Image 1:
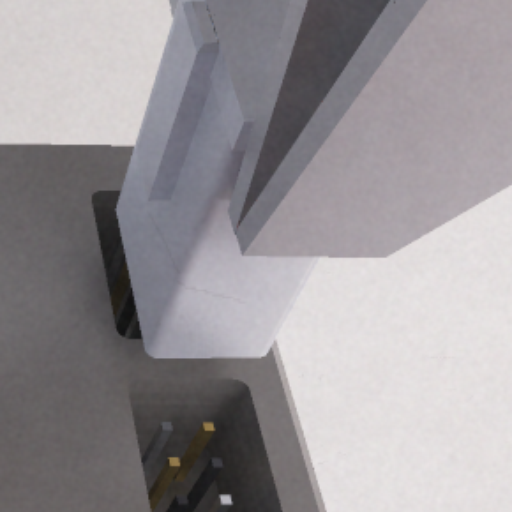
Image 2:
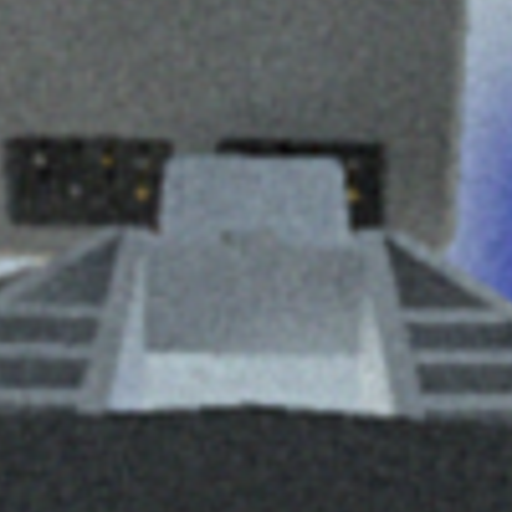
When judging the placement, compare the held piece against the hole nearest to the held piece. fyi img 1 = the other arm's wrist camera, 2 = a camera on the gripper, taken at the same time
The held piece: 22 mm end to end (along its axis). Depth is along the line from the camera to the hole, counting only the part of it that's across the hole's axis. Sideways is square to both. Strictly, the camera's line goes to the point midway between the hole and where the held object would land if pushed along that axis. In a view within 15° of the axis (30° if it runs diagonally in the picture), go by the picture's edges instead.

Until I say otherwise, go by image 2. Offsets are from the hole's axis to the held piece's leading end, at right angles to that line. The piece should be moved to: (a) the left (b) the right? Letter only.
b
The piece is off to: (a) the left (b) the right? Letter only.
a
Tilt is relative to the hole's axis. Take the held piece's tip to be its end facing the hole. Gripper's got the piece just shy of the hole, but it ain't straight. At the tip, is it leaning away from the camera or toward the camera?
Away
